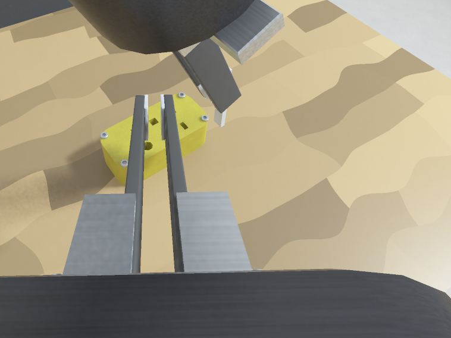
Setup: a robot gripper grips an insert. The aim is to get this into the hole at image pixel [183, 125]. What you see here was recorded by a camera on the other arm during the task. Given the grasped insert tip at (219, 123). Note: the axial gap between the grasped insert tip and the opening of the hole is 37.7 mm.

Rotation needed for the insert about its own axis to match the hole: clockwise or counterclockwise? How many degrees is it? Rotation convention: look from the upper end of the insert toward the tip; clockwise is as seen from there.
Unclear from this view: probably between 27° clockwise and 7° counterclockwise. I'd look again from closer, or from another side.
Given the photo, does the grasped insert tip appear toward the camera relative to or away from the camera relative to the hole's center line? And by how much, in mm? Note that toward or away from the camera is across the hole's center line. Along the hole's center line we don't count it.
25.2 mm toward
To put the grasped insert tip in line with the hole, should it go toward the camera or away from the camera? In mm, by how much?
25.2 mm away
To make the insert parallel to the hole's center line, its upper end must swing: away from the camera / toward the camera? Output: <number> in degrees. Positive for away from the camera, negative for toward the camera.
-2
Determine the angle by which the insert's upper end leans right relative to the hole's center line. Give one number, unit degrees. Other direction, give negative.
-2
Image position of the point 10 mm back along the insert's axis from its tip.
(220, 113)
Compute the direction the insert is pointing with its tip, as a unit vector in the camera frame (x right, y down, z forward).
[0.05, 0.66, 0.75]
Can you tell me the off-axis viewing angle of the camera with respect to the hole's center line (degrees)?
39
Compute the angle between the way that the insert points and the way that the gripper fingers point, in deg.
28
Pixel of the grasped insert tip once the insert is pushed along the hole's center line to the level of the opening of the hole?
(213, 154)
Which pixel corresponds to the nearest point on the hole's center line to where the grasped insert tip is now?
(185, 93)
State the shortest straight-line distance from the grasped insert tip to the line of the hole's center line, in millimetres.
36.2
